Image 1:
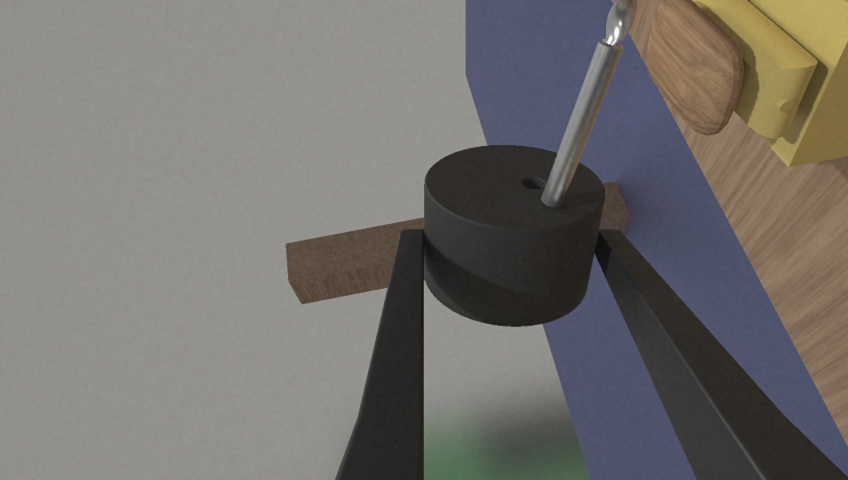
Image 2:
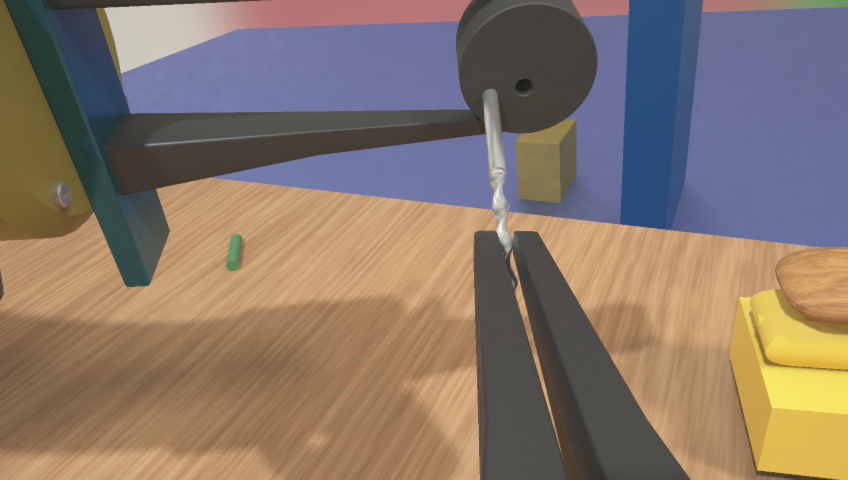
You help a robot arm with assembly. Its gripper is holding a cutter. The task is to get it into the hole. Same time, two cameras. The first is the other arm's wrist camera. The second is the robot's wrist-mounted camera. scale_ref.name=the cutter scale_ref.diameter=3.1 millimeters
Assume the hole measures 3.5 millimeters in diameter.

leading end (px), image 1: (550, 203)
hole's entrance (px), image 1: (533, 182)
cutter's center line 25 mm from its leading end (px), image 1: (617, 26)
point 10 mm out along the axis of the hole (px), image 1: (541, 121)
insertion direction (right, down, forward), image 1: [0.00, 0.83, 0.55]
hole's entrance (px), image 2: (524, 87)
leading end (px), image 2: (490, 94)
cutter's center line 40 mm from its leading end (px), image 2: (504, 248)
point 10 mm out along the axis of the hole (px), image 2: (530, 110)
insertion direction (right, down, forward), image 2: [0.00, -0.63, 0.77]
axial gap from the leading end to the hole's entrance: 0 mm
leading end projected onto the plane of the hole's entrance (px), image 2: (489, 93)
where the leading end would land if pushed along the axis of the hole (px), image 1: (550, 205)

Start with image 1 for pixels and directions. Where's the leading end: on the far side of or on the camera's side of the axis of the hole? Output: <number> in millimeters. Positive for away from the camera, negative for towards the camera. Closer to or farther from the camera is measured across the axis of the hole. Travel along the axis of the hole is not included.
-6

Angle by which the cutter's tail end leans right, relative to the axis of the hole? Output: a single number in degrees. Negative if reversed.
11

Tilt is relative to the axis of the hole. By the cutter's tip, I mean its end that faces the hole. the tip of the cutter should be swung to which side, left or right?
right

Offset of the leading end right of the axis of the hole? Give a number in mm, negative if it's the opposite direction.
3

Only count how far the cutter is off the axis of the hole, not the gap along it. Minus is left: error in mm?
3 mm

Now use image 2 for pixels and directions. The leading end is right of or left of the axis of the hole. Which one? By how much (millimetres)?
left, 7 mm

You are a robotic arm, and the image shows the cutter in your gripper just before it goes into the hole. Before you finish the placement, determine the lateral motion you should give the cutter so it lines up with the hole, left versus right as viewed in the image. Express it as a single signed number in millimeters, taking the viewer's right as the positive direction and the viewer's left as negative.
+7 mm
